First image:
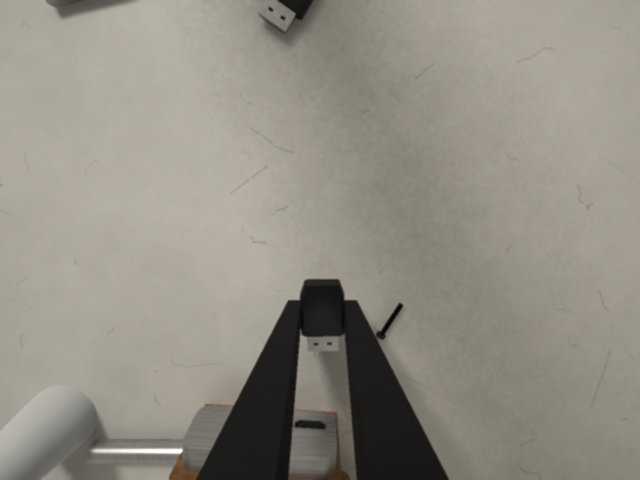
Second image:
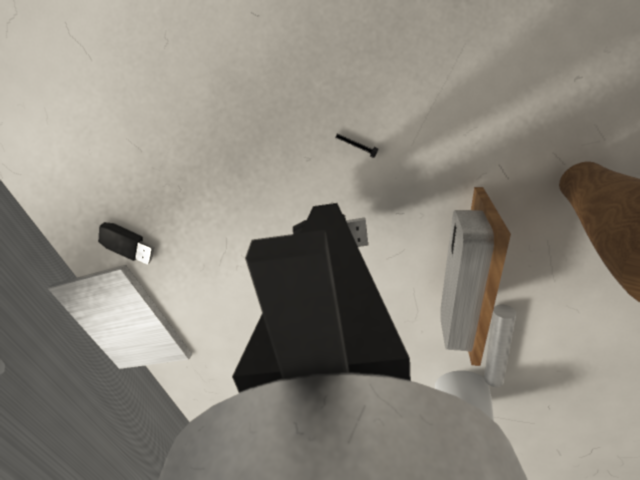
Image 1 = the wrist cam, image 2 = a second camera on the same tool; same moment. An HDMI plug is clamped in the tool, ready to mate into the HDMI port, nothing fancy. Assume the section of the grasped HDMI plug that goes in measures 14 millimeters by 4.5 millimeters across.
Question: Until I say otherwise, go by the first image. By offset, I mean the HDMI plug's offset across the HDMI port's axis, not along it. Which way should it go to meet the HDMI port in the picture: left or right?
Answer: Left
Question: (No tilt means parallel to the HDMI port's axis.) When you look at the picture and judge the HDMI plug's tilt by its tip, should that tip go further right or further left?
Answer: The tip should go further left.
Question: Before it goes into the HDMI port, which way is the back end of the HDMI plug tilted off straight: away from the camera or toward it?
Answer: The back end is tilted 11° toward the camera.
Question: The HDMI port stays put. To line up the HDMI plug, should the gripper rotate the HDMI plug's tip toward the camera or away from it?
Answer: Rotate the tip 11° toward the camera.
